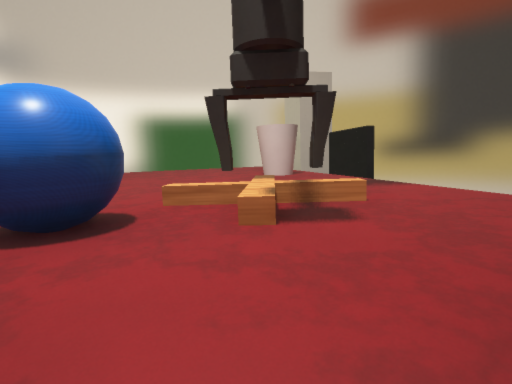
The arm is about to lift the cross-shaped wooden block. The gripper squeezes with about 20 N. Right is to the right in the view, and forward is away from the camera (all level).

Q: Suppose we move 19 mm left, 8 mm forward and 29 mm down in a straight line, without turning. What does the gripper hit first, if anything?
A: The table
